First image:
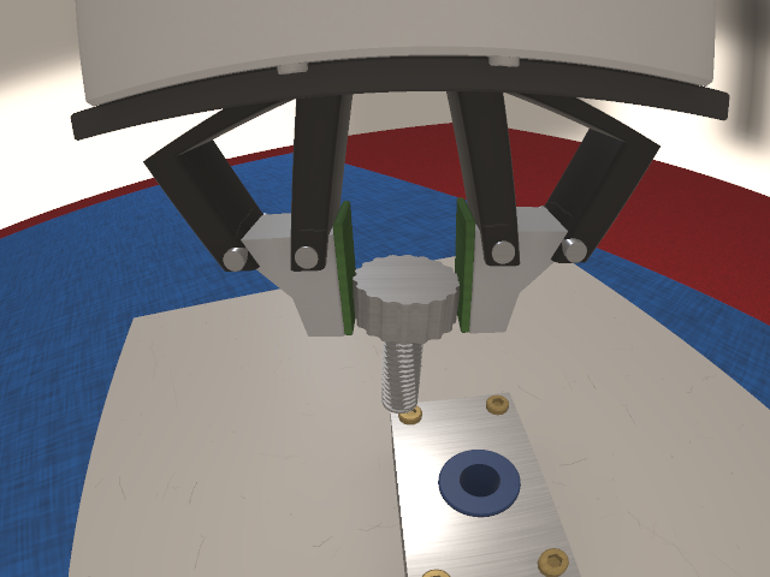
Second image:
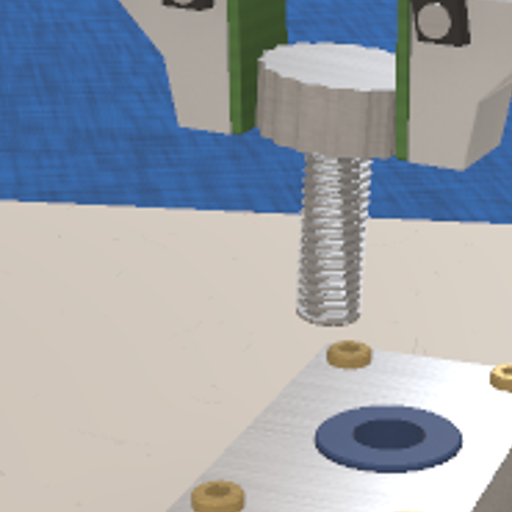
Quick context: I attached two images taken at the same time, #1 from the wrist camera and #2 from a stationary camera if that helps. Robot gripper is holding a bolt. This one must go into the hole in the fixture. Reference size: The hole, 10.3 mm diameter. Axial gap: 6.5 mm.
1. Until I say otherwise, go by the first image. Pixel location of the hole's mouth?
(480, 479)
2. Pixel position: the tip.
(399, 401)
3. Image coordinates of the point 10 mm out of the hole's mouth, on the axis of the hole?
(484, 455)
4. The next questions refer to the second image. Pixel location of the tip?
(327, 314)
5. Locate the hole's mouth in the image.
(389, 434)
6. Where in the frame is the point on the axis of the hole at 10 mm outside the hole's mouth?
(389, 368)
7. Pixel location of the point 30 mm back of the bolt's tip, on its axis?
(340, 122)
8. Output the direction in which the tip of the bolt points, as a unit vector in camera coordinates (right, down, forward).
[-0.13, 0.88, 0.46]
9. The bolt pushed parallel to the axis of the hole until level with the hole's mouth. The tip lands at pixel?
(327, 354)
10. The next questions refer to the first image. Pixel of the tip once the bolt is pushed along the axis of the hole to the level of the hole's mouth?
(400, 418)
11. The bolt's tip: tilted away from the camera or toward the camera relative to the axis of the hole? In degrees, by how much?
Toward, 1 degree
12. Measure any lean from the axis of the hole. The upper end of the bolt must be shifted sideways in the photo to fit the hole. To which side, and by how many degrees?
Left, 4°
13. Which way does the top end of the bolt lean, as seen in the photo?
Right
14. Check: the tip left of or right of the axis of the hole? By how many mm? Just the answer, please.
Left, 22.1 mm
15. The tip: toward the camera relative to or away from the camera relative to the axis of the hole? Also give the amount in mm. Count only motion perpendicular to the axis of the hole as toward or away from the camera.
Away, 20.2 mm
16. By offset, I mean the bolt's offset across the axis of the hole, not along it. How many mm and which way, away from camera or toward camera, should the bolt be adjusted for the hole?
20.2 mm toward the camera.
